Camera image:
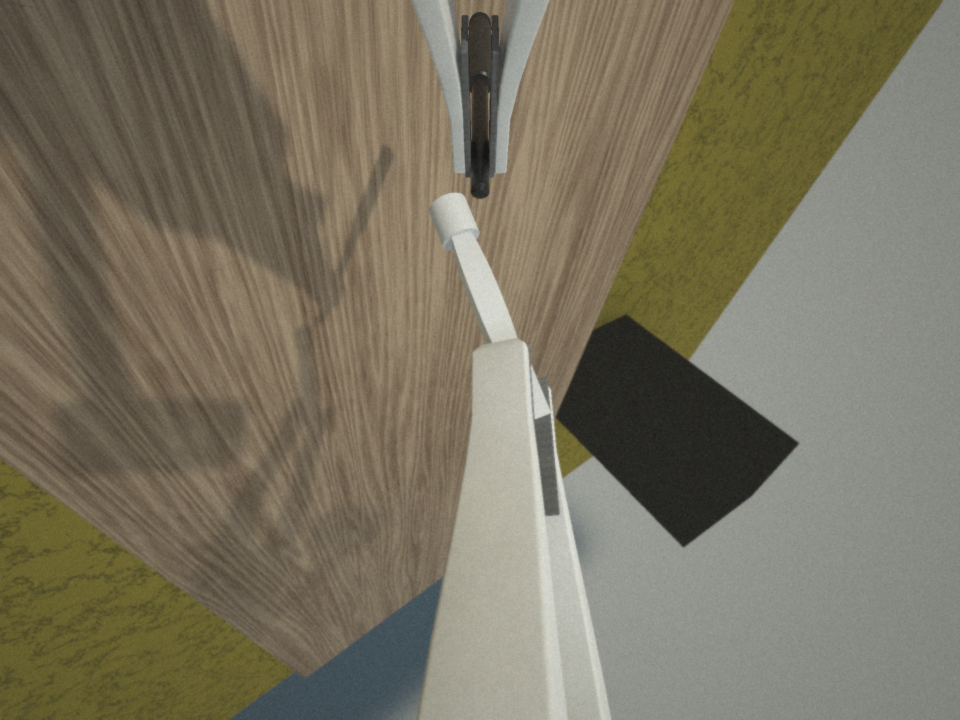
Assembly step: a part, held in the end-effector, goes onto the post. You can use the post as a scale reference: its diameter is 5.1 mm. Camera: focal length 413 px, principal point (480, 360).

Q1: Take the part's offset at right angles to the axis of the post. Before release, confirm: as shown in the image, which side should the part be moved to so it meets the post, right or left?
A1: Right
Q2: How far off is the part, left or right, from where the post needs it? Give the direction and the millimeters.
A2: 8.5 mm left
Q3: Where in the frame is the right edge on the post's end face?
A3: (485, 194)
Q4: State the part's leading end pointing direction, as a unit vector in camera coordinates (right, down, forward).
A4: [-0.36, -0.92, 0.16]
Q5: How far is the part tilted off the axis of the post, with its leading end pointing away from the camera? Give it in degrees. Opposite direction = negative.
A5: -19
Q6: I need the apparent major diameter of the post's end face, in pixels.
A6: 10
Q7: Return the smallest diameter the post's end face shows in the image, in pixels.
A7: 9
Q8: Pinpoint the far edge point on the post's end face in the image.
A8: (479, 198)
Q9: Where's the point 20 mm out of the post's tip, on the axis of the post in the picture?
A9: (480, 250)
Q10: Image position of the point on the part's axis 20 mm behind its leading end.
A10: (474, 273)
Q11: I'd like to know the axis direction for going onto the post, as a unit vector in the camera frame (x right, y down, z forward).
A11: [0.00, -0.87, 0.49]
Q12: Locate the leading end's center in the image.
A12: (446, 204)
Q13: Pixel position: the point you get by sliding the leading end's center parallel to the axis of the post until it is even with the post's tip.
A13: (447, 193)
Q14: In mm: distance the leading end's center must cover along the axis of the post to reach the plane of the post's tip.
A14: 4.4 mm
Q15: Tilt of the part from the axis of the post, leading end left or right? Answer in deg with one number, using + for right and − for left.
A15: -22
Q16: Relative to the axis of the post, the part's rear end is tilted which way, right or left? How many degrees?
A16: 22° right
